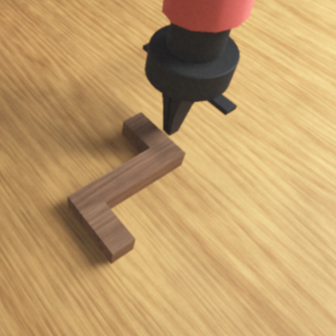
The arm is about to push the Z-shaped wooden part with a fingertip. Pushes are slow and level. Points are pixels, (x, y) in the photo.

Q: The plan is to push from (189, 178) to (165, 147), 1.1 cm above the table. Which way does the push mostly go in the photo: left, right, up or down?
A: up

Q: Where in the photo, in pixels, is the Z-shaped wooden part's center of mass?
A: (127, 179)

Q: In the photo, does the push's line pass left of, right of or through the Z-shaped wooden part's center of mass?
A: Right of it

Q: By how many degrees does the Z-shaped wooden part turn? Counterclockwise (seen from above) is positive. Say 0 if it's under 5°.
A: 17
